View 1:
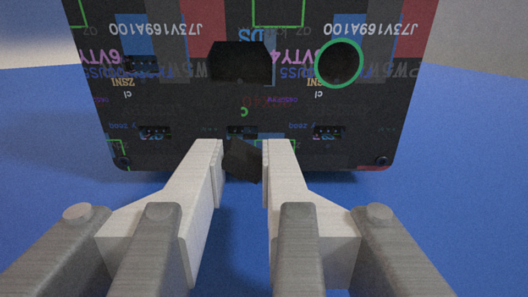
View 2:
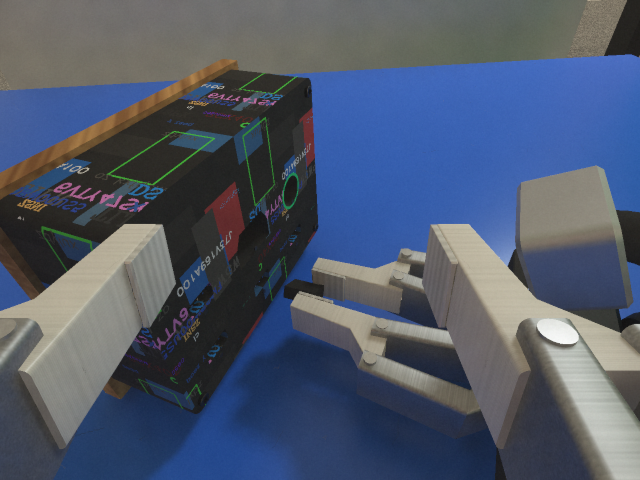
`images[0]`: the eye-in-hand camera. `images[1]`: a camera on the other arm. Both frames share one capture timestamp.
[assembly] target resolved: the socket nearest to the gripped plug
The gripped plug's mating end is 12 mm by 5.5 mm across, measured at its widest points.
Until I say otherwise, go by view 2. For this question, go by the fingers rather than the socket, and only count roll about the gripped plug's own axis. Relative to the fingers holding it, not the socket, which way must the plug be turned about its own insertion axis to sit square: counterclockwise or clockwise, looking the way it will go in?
Counterclockwise
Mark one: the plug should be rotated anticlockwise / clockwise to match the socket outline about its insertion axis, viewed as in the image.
anticlockwise
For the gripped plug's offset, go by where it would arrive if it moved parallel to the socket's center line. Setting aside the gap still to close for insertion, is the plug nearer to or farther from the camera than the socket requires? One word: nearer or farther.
farther
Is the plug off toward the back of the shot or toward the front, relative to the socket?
Toward the back
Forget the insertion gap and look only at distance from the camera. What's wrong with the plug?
Too far from the camera.
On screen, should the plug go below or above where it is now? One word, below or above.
below
